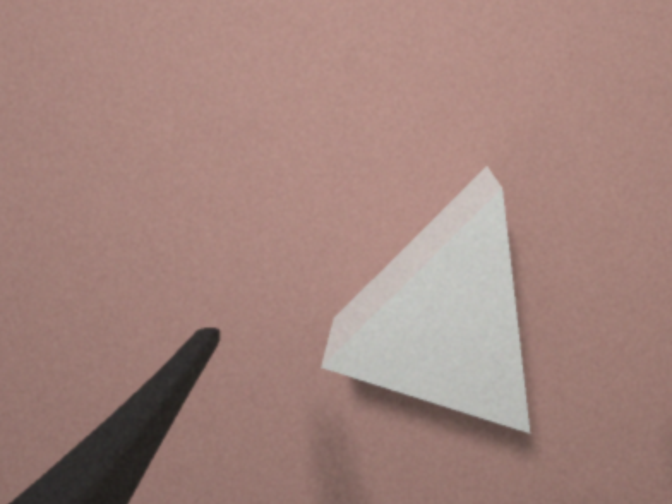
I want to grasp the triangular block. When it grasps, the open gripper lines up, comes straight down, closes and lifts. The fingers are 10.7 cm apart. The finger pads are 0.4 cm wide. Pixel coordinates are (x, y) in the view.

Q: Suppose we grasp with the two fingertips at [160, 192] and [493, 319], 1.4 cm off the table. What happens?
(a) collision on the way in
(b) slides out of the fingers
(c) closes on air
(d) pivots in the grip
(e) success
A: a
